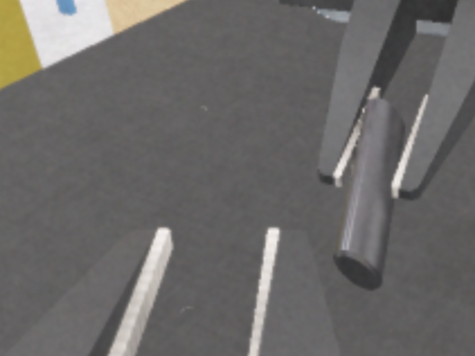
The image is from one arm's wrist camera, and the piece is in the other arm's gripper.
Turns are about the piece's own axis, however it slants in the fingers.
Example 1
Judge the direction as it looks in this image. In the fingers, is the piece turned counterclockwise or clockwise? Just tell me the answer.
Counterclockwise
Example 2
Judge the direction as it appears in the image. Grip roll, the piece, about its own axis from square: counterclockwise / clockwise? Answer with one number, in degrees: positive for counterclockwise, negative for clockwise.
29
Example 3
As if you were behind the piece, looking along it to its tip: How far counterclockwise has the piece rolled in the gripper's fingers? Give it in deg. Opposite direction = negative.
-29
